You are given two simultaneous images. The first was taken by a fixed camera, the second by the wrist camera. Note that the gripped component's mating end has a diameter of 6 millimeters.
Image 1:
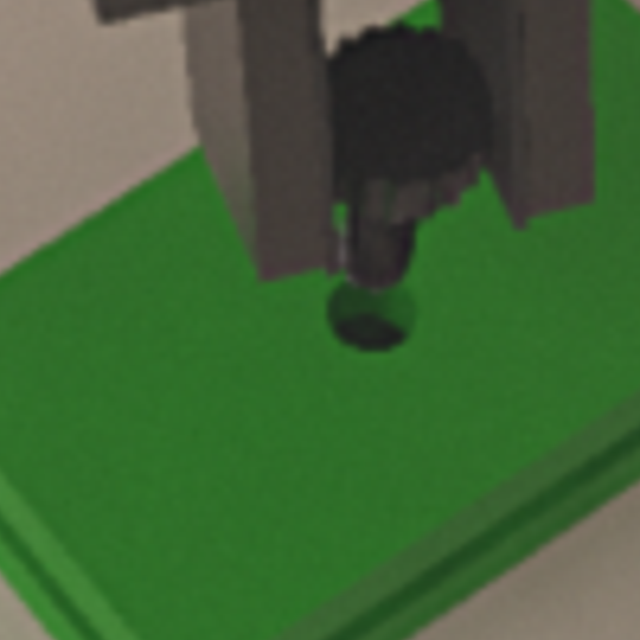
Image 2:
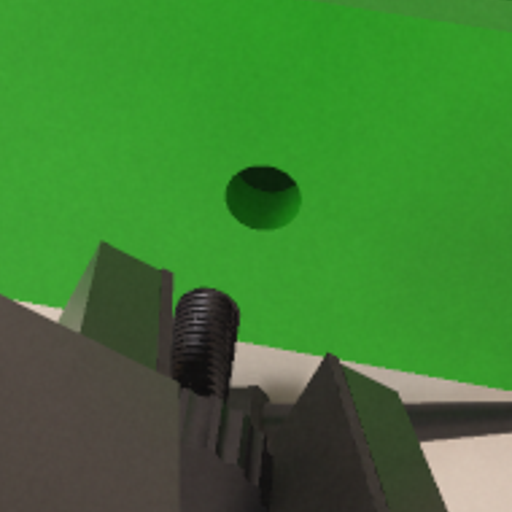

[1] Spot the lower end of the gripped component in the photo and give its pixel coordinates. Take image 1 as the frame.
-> (374, 259)

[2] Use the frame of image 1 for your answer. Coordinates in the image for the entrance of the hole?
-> (371, 312)

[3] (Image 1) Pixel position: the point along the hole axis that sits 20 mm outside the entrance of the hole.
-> (385, 190)

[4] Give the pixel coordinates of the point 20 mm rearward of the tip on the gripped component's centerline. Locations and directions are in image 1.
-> (396, 128)

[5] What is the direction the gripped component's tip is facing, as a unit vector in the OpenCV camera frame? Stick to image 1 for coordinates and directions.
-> [-0.04, 0.41, 0.91]

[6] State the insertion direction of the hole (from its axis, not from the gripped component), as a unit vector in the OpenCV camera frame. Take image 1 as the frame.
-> [-0.01, 0.41, 0.91]

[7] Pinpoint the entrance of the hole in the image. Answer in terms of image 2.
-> (263, 198)

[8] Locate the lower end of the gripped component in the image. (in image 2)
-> (207, 312)

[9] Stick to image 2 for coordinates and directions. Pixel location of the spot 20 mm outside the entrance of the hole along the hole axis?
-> (238, 322)

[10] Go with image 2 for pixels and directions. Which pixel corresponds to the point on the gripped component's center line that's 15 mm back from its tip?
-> (185, 428)

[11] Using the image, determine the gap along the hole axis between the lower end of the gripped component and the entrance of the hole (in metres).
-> 0.016 m

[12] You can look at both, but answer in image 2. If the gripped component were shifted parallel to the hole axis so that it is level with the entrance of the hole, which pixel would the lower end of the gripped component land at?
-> (230, 216)

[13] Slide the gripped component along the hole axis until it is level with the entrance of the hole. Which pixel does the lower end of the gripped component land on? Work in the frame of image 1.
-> (363, 354)

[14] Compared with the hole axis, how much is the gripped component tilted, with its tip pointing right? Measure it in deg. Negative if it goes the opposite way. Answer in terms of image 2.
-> -2

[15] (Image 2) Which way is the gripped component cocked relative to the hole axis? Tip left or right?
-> left

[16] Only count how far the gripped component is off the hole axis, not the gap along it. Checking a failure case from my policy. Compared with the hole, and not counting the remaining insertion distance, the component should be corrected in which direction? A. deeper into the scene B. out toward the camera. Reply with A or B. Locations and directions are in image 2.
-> B

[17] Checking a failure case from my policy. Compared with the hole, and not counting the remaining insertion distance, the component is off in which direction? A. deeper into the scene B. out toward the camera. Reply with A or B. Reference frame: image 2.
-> A

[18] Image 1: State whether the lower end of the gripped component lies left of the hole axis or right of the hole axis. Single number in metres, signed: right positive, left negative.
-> 0.000
